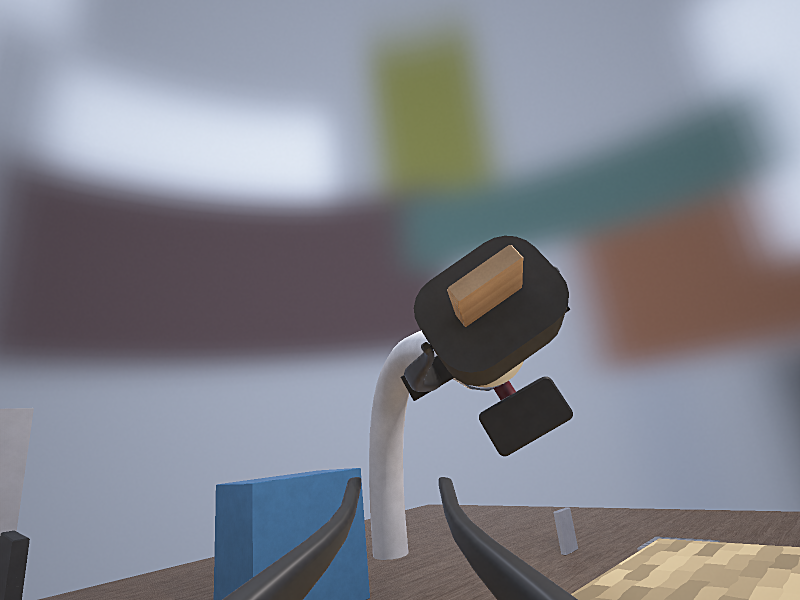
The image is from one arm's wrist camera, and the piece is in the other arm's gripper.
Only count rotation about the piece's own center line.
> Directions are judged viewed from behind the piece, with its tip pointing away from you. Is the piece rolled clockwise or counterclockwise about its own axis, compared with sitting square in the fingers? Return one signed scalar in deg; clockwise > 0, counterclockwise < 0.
+5.0
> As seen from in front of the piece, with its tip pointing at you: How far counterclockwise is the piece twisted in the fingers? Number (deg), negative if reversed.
+5.0
